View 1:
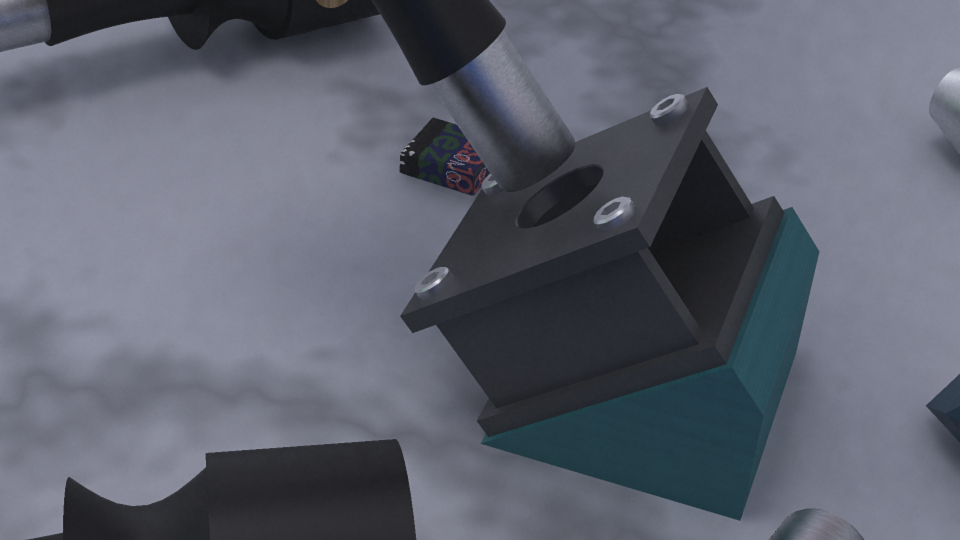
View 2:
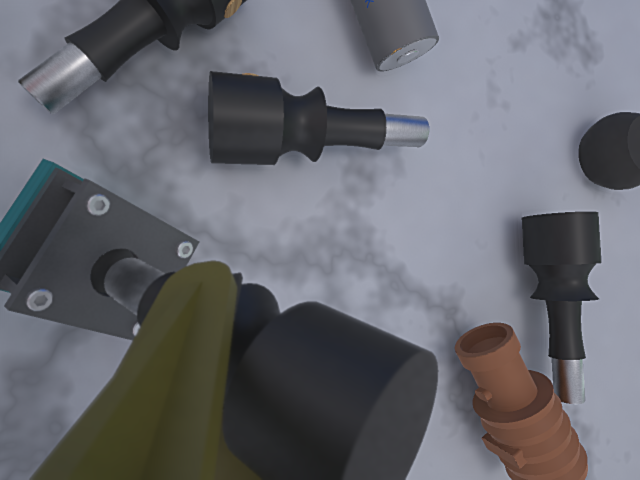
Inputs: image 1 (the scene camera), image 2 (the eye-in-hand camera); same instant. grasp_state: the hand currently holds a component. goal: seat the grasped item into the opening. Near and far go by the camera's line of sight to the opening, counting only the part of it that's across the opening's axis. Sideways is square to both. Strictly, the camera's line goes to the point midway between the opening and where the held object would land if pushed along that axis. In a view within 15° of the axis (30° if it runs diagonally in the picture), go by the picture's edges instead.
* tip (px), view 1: [539, 166]
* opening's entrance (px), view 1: [559, 196]
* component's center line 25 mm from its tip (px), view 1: [457, 43]
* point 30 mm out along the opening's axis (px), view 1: [461, 50]
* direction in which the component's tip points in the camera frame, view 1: [0.54, 0.77, 0.33]
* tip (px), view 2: [126, 278]
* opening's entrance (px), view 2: [117, 272]
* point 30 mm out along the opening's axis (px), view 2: [165, 302]
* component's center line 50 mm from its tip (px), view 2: [221, 337]
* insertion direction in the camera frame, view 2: [-0.77, -0.25, 0.58]
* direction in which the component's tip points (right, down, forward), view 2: [-0.77, -0.25, 0.58]
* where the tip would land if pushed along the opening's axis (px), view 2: [117, 272]
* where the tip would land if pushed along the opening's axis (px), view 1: [559, 196]

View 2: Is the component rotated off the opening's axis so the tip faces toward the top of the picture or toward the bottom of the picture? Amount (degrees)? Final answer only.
0°

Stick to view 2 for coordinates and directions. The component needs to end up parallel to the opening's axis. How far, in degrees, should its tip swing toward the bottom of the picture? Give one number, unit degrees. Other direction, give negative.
0
